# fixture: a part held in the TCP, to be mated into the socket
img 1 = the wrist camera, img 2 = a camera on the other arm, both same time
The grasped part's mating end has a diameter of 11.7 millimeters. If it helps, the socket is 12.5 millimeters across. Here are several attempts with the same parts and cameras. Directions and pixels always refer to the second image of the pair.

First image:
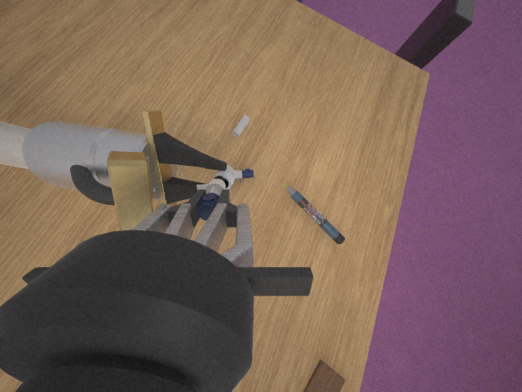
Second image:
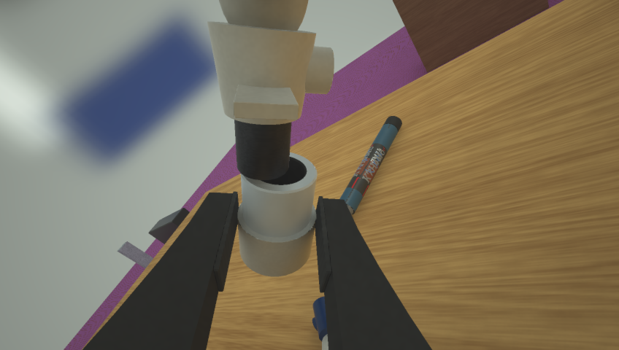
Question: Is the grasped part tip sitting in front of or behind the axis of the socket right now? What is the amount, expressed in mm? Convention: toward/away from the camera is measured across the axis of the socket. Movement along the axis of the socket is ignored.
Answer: in front, 2.5 mm
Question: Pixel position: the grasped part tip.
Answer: [263, 167]
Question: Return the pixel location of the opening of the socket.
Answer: [279, 168]
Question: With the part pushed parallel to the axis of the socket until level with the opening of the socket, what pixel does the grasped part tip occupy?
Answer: [263, 174]

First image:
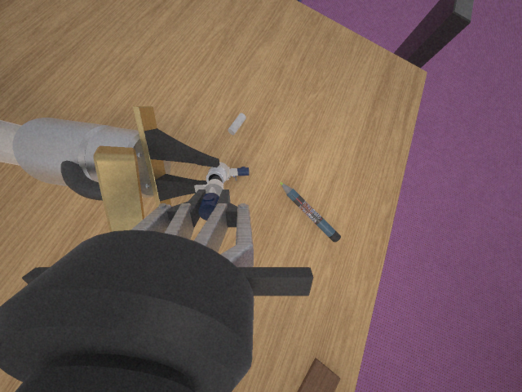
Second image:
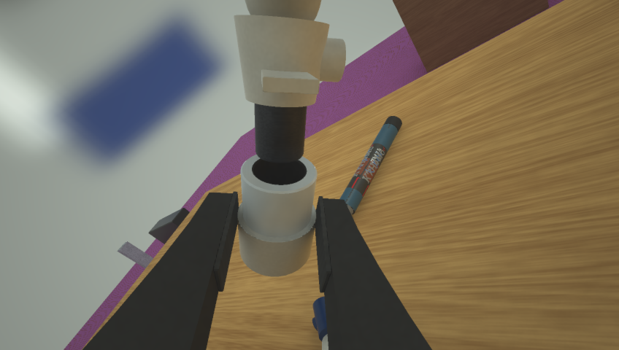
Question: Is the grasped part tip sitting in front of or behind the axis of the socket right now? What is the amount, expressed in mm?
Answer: behind, 2.4 mm
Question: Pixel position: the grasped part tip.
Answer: [279, 153]
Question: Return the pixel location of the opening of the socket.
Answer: [279, 168]
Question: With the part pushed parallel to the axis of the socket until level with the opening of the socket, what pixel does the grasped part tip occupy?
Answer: [279, 163]
